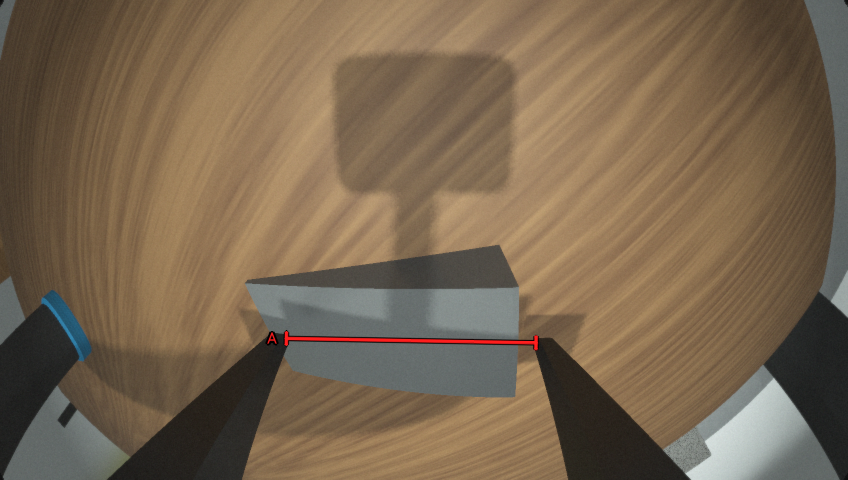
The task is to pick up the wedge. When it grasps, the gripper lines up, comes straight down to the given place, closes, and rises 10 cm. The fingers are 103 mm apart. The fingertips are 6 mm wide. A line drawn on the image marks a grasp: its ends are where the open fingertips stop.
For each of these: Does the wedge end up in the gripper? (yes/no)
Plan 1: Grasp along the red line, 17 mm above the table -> no
